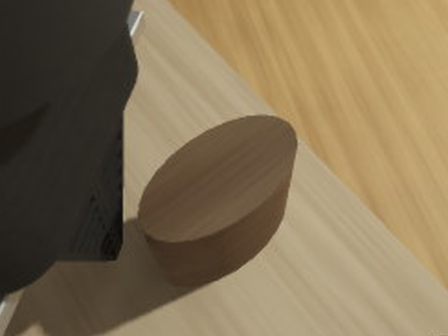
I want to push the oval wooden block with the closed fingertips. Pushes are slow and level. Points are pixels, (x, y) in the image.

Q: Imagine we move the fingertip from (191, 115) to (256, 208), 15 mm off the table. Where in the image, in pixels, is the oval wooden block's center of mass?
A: (222, 204)

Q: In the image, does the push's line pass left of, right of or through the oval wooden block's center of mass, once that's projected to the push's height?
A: Right of it

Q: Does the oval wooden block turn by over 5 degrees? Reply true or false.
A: true
